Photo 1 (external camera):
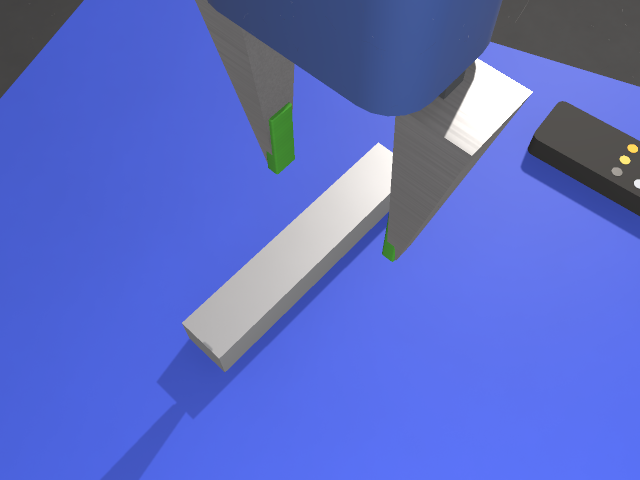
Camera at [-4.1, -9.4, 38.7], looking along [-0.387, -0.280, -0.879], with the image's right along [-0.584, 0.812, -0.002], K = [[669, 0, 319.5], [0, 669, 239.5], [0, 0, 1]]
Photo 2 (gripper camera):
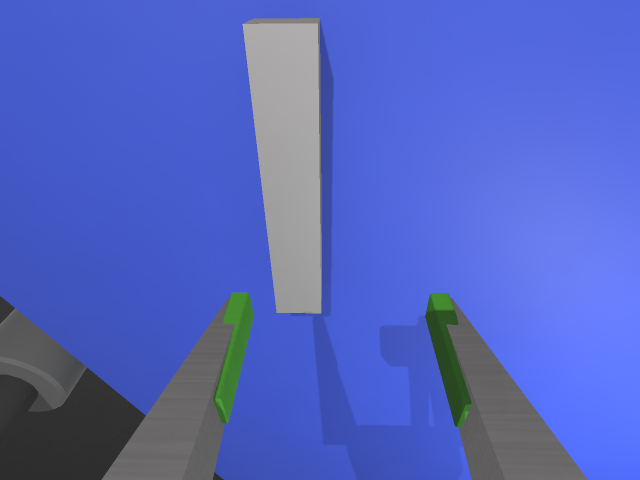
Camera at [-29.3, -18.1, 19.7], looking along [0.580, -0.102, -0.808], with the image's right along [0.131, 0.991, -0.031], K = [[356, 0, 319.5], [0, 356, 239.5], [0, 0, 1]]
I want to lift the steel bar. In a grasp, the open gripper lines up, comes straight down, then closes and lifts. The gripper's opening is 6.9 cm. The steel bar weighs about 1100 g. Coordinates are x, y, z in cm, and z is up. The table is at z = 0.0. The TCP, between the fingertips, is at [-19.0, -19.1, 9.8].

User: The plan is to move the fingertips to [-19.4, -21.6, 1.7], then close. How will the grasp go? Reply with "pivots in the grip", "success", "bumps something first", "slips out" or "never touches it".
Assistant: success
